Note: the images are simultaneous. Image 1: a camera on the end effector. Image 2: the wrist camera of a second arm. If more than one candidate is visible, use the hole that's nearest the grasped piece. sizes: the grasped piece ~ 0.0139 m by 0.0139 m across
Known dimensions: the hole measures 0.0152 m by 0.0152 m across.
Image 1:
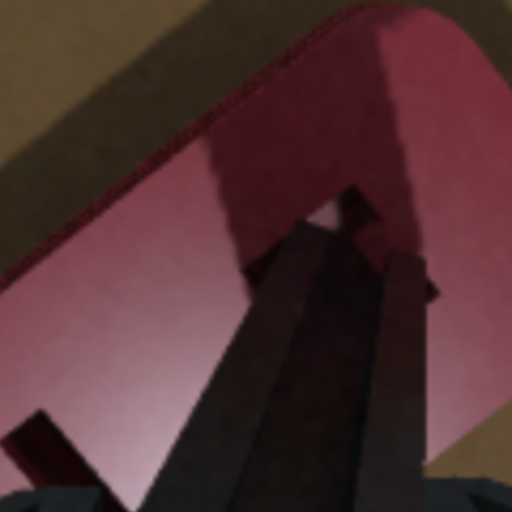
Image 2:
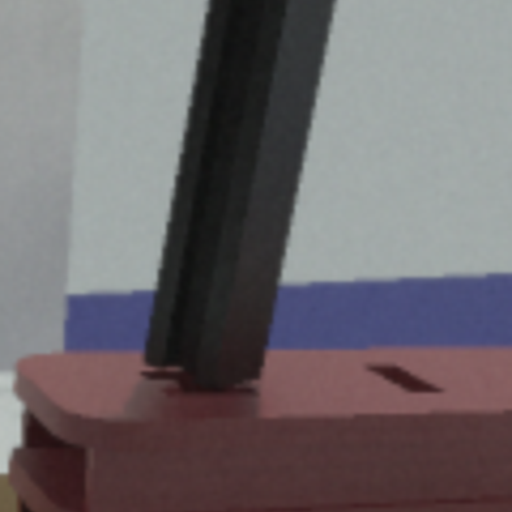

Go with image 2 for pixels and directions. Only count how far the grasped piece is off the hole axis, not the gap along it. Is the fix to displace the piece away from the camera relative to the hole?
No
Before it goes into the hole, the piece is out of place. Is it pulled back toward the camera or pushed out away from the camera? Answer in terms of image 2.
Pushed out
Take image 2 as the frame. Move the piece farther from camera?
No
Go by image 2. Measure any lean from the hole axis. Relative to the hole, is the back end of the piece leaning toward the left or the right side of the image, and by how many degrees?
Toward the right side, 6 degrees
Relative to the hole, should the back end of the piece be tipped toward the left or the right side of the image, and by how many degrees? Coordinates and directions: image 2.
Toward the left side, 6 degrees
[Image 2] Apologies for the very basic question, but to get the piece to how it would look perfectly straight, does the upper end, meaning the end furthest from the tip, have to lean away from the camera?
Yes
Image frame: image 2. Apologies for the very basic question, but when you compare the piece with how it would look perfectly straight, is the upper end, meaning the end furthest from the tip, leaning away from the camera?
No
